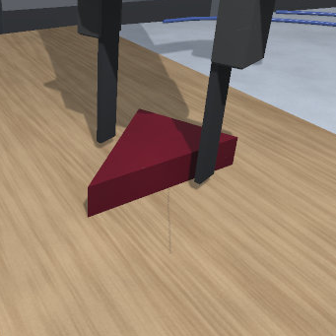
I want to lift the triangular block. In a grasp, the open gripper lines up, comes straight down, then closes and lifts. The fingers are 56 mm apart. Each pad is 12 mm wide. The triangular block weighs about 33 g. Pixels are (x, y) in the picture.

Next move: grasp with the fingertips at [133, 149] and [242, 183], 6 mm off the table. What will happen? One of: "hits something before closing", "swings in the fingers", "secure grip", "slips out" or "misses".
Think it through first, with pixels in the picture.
Way in: a finger hits the triangular block at [137, 129].
Answer: hits something before closing
